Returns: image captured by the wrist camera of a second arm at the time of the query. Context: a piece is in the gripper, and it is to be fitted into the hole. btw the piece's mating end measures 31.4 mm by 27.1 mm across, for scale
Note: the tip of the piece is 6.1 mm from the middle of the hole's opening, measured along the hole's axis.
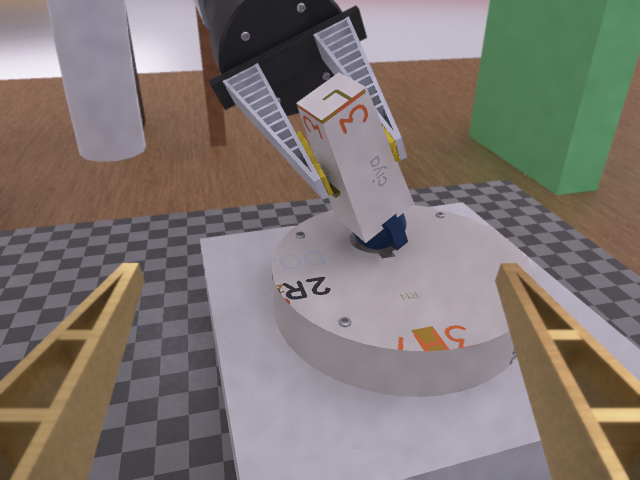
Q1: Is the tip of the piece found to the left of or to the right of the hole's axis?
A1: right
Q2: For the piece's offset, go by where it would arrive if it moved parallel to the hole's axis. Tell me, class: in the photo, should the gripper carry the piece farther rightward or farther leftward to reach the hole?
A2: It should carry it farther leftward.
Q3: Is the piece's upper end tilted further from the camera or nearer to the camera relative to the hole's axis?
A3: nearer
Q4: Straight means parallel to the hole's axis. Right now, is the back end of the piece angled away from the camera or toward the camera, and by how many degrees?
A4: Toward the camera, 23 degrees
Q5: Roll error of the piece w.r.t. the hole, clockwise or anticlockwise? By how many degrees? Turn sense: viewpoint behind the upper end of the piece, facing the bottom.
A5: 15 degrees anticlockwise
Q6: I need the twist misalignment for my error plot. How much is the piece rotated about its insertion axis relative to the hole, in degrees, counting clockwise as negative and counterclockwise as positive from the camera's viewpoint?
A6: 15°
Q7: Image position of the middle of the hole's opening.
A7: [375, 239]
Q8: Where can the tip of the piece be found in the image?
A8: [380, 228]
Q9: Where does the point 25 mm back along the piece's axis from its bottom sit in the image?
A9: [368, 197]
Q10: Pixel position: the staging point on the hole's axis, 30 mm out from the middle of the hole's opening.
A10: [378, 186]
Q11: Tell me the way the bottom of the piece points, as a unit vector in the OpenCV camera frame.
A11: [0.32, 0.60, 0.73]
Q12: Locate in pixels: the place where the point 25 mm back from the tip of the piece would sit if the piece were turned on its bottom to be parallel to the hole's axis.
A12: [384, 184]
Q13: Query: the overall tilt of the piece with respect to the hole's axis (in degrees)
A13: 28
